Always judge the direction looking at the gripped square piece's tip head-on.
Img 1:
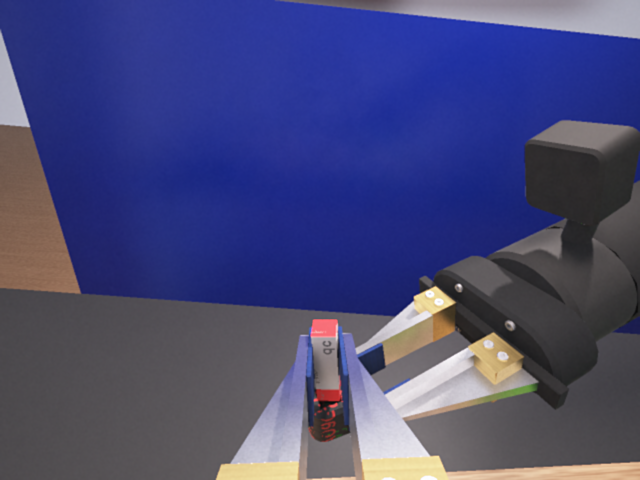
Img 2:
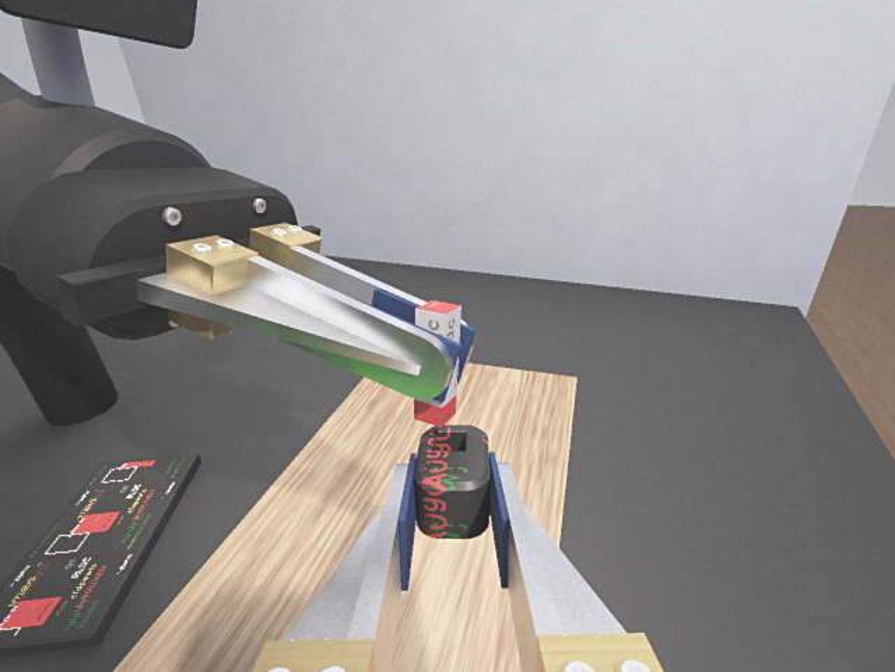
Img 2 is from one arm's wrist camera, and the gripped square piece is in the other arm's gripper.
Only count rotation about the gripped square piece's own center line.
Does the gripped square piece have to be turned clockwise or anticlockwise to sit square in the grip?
clockwise
